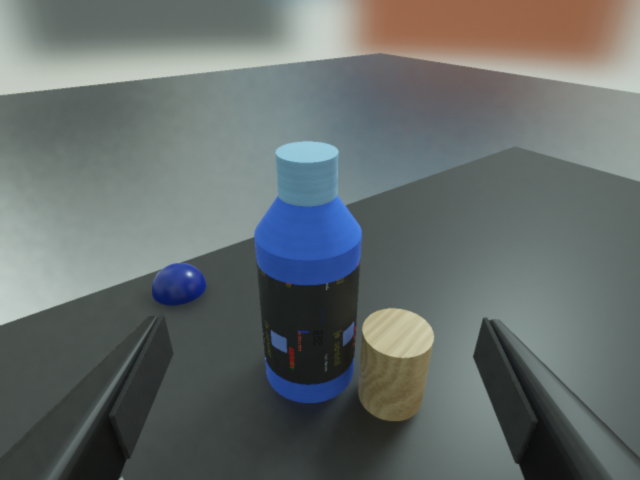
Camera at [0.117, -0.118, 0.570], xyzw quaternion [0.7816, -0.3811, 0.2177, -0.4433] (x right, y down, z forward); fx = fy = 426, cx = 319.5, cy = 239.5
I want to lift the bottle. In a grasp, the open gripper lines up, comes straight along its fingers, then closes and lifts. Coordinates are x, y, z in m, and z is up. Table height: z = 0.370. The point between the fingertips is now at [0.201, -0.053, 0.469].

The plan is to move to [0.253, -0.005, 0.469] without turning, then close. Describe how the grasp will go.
It's held firmly, and lifts cleanly.
